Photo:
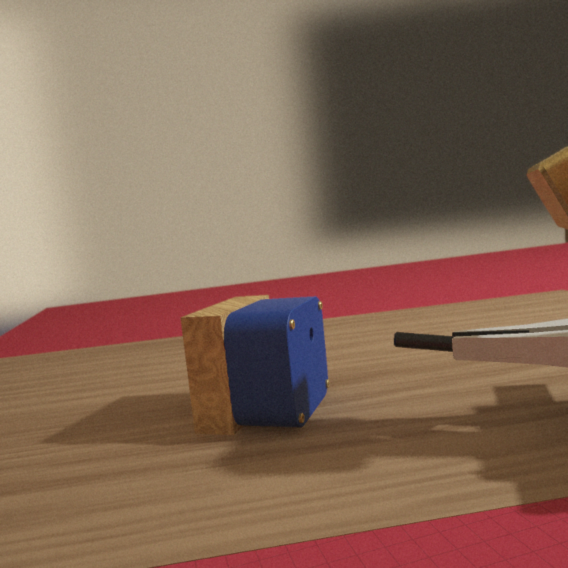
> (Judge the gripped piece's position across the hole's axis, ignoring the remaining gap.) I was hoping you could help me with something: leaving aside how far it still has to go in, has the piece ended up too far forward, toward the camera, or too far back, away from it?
forward
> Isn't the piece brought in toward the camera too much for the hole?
Yes
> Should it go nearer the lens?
No
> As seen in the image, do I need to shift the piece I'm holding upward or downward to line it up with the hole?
upward
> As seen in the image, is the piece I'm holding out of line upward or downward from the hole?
downward
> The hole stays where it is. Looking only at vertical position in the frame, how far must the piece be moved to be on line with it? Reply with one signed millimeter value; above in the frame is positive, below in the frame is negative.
+3 mm
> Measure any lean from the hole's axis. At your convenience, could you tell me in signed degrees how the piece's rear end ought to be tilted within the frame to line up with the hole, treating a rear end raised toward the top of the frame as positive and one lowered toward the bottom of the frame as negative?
+6°
